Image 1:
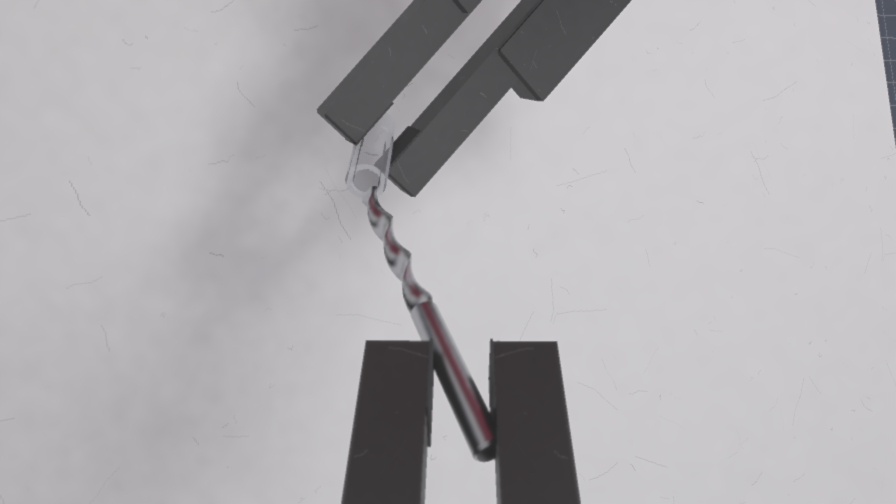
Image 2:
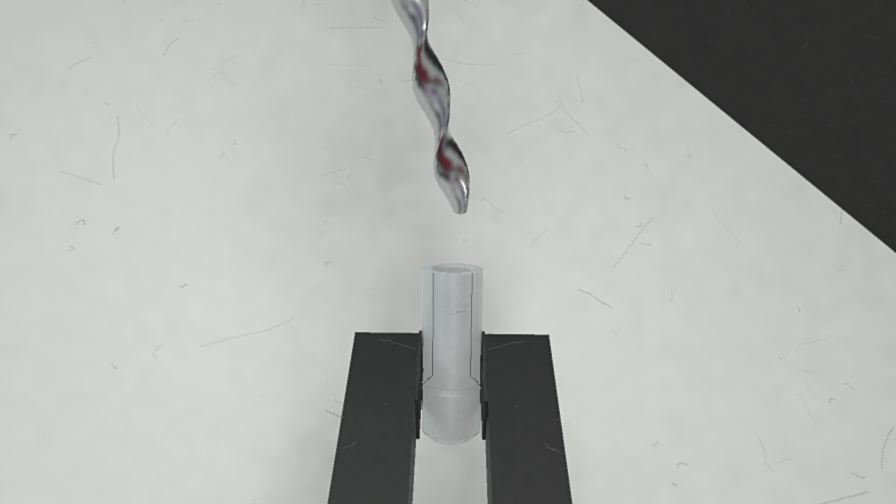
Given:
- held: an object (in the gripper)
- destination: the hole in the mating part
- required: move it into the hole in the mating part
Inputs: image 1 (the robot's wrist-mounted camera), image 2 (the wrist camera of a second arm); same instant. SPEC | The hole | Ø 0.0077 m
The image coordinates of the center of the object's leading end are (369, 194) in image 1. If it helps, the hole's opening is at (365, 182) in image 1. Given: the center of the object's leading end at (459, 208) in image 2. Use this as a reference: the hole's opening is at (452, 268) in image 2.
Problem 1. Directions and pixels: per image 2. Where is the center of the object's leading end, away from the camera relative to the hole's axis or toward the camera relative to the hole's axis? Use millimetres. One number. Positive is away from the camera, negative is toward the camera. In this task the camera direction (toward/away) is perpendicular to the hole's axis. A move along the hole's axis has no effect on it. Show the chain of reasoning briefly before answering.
Image 2: leading end at (459, 208), hole at (452, 268)
Image 1: leading end at (369, 194), hole at (365, 182)
Let g be the gap along the axis, d the offset away from image 2's camera, and s the offset to the right in image 2
s ≈ 1.2 mm
In image 2 it looks 10.9 mm out along the axis: 0.98 g + 0.18 d = 10.9
In image 1 it looks 1.6 mm across the axis (right is positive): -0.58 d - 0.81 s = 1.6
Solving: g = 11.9 mm, d = -4.4 mm
Answer: -4.4
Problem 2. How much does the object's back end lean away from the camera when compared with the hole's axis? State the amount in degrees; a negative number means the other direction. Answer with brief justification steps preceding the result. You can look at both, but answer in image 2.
If it were straight, the object would be seen about 85° from end-on
It's seen about 70° from end-on
Its back end leans 85 - 70 = 15° toward the camera, so its leading end points away from the camera
Answer: -15
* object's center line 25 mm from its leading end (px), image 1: (395, 251)
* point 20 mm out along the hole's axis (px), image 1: (357, 224)
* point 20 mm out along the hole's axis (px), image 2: (453, 163)
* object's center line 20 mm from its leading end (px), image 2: (434, 102)
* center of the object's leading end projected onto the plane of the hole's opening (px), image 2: (459, 272)
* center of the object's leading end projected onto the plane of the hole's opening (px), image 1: (374, 170)
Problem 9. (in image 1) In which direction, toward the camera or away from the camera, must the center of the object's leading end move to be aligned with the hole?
away
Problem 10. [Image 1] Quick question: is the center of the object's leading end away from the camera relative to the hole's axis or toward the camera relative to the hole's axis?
toward
